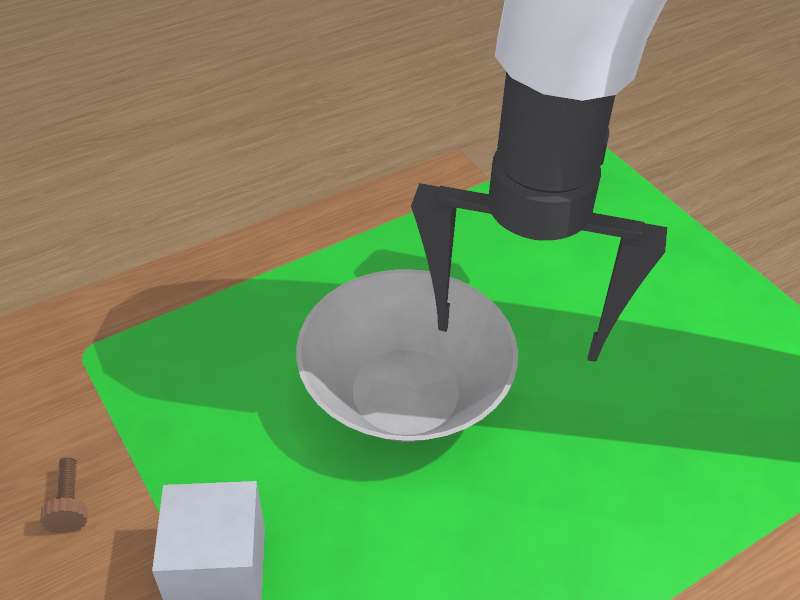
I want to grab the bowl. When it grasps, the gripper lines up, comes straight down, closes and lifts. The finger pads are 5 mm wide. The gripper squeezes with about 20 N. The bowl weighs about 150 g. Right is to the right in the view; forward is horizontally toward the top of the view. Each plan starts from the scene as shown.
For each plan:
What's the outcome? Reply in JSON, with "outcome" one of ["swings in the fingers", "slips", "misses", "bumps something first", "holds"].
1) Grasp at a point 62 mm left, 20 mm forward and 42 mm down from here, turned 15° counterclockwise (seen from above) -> {"outcome": "bumps something first"}
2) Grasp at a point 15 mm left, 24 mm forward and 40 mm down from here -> {"outcome": "swings in the fingers"}
